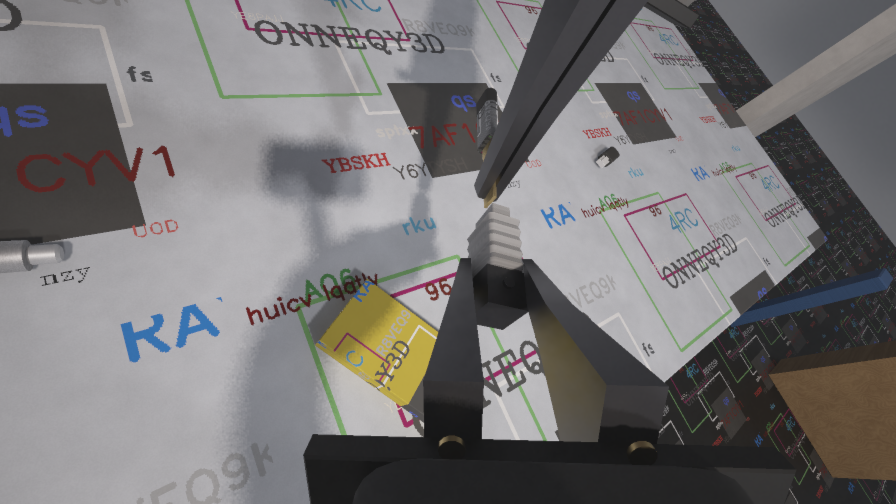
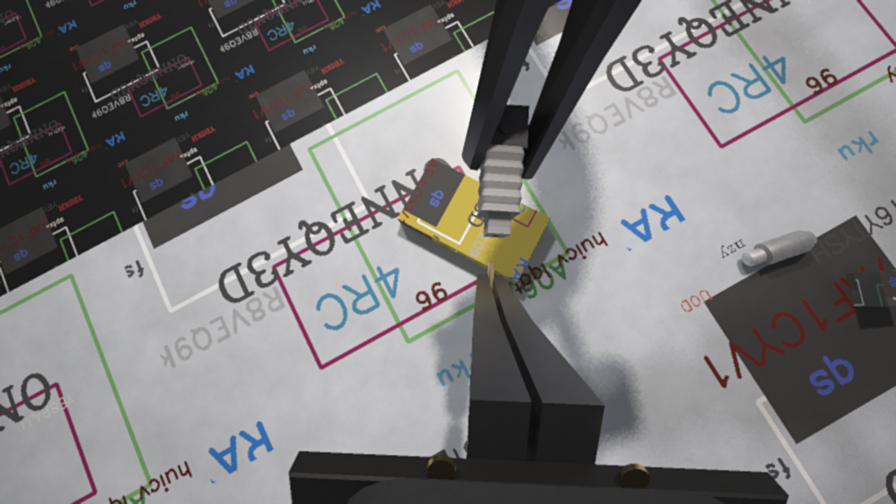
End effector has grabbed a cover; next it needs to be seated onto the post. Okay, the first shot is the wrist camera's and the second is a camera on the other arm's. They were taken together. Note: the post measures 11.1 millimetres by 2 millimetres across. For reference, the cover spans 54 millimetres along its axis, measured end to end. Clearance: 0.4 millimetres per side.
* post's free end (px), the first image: [490, 202]
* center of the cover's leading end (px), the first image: [492, 216]
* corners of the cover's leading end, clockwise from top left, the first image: [492, 202], [510, 207], [491, 228], [475, 224]
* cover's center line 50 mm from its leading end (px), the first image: [495, 308]
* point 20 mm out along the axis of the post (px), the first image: [491, 234]
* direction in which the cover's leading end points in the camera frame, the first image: [0.03, -0.82, 0.57]
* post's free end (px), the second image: [491, 263]
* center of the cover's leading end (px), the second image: [496, 235]
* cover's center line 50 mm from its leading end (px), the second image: [502, 122]
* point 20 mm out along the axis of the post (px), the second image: [492, 218]
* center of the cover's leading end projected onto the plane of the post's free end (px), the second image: [495, 263]
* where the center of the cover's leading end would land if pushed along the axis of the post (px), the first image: [491, 197]
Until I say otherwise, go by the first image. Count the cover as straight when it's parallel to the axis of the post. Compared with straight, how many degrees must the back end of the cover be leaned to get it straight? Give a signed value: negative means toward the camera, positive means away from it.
+3°
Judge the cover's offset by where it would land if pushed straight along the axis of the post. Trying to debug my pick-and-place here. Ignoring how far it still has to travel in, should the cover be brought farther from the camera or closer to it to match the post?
Farther
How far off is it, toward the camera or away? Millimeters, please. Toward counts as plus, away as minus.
+4.1 mm
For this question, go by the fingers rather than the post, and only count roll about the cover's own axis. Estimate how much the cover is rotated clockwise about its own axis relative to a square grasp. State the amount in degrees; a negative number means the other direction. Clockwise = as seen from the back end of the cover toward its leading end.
24
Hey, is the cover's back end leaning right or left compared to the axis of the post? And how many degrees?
0 deg
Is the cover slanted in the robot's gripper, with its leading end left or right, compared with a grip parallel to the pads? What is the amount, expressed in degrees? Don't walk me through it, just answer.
0 deg
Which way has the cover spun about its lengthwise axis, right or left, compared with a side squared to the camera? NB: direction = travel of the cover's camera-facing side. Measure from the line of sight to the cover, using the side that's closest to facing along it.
right
